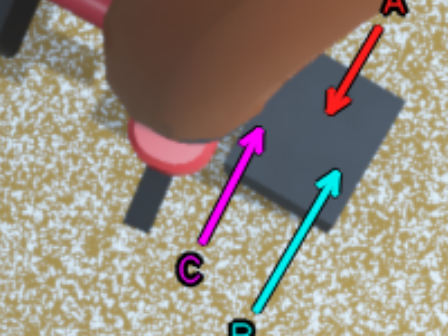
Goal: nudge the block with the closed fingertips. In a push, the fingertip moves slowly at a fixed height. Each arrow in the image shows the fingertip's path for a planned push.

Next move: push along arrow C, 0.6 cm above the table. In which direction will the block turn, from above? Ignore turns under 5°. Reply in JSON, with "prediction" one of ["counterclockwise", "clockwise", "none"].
{"prediction": "clockwise"}
